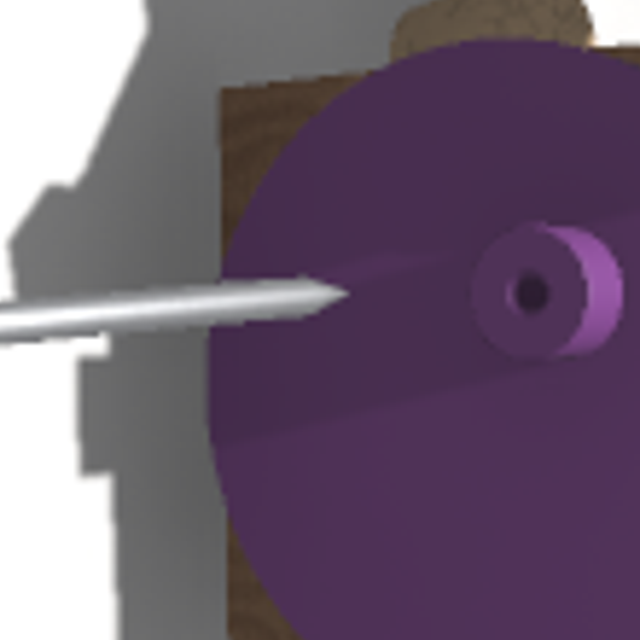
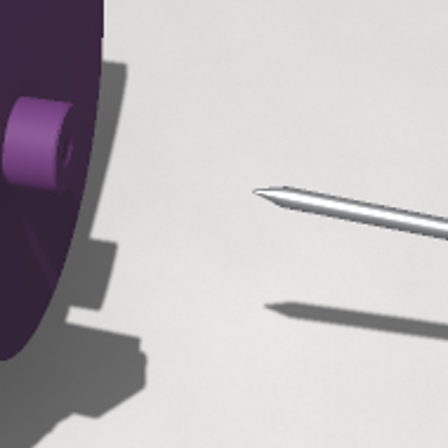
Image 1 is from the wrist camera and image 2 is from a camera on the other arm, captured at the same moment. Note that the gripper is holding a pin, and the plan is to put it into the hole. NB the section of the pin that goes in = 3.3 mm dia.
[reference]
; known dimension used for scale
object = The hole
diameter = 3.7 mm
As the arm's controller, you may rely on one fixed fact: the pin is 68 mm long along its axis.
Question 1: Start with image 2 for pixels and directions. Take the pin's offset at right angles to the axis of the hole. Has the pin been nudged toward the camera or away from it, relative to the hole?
Away from it

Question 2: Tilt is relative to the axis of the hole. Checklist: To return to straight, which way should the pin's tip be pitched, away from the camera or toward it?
The tip should be pitched 10° away from the camera.

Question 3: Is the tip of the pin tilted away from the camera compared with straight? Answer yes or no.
no

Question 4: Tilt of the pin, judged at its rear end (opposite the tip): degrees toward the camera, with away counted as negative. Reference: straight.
-10°

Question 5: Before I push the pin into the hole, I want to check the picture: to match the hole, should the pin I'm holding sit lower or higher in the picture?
higher

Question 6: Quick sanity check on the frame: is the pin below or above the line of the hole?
Below

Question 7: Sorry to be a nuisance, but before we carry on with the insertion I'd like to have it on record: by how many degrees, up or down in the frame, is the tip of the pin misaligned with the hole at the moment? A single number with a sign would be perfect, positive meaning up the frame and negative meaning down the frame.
+3°
